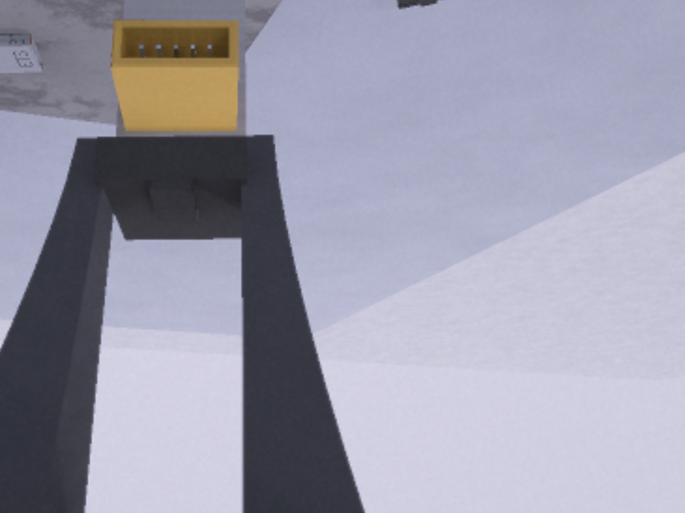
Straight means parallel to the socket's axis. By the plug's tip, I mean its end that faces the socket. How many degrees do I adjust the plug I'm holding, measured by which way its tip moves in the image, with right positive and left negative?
-2°
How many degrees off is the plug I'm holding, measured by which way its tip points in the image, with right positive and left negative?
2°
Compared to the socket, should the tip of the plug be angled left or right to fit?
Left.
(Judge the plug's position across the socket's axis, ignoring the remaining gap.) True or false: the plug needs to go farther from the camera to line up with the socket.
True
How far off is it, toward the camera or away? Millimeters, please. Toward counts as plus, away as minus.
+33.8 mm
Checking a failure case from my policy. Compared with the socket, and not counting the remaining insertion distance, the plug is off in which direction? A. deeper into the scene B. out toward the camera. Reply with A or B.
B
